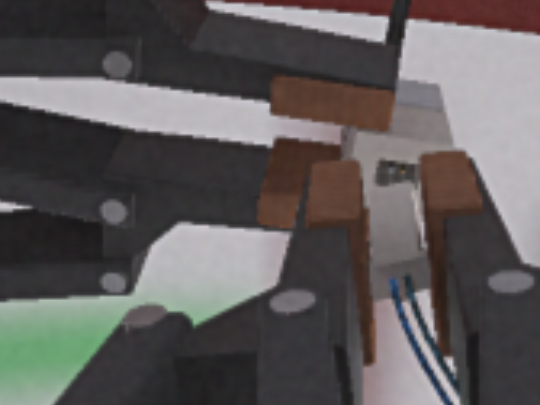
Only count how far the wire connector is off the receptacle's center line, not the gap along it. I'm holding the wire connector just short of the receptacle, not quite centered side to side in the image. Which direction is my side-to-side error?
Leftward.
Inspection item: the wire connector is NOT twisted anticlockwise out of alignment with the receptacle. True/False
False
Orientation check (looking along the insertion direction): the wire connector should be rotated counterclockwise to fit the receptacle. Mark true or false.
False
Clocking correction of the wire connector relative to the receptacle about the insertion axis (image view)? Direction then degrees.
CW 25 deg
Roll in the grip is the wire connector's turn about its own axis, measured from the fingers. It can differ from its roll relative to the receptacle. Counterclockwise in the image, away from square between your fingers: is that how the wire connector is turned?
Yes
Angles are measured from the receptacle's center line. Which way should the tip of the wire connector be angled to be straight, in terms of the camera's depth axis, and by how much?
Toward the camera, 8°
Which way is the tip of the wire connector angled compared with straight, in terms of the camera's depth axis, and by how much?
Away from the camera, 8°
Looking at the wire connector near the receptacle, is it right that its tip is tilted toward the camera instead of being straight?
No
